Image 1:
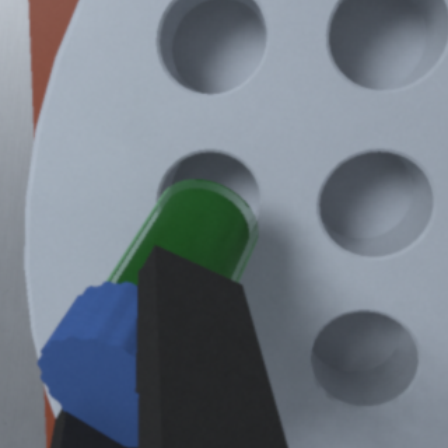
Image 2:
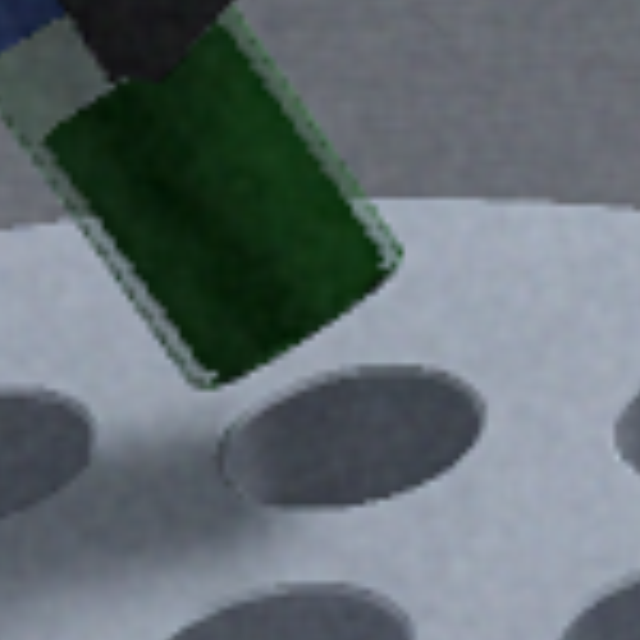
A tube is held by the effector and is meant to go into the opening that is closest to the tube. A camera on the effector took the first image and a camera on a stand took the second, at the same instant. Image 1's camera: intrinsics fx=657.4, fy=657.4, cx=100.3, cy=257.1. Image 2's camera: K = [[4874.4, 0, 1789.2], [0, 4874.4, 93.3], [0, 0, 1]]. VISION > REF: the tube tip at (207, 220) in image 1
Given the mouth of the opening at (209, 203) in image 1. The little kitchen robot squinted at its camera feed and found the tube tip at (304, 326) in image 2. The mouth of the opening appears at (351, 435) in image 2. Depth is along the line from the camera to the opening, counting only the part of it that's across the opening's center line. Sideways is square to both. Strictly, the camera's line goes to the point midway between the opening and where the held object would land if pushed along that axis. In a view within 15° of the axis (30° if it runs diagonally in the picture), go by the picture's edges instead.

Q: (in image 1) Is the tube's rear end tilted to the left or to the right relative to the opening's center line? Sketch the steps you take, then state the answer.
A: Tip at (207, 220)
30 mm back along its center line: (155, 317)
If it were straight, that would be at (193, 249)
The difference has a component of 39.4 px to the left
At about 5.6 px/mm, that's 39.4 / 5.6 = 7.0 mm
Its rear end leans asin(7.0 / 30) = 13° that way, so its tip points to the right
So: Left
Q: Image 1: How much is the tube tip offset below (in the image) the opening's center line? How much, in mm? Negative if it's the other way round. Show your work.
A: Tip at (207, 220), opening at (209, 203)
Gap along the axis ≈ 12.7 mm
Pushed straight in, it lands at (212, 211)
Its miss has a component of 8.3 px toward the bottom of the picture
Scale that way ≈ 4.26 px/mm
Offset = 8.3 / 4.26 = 1.9 mm
So: 1.9
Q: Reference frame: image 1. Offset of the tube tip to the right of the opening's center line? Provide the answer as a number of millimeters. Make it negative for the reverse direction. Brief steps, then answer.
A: Tip at (207, 220), opening at (209, 203)
Gap along the axis ≈ 12.7 mm
Pushed straight in, it lands at (212, 211)
Its miss has a component of 3.7 px to the right
Scale that way ≈ 4.34 px/mm
Offset = 3.7 / 4.34 = 0.9 mm
So: 0.9
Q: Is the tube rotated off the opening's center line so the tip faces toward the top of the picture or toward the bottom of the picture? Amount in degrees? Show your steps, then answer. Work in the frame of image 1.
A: Tip at (207, 220)
30 mm back along its center line: (155, 317)
If it were straight, that would be at (193, 249)
The difference has a component of 76.4 px toward the bottom of the picture
At about 5.41 px/mm, that's 76.4 / 5.41 = 14.1 mm
Its rear end leans asin(14.1 / 30) = 28° that way, so its tip points toward the top of the picture
So: 28° up
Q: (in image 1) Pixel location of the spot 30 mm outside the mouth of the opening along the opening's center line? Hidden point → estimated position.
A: (196, 225)
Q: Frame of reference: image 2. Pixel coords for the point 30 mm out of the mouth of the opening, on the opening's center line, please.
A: (293, 160)
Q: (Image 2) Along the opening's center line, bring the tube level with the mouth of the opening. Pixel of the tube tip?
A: (329, 441)
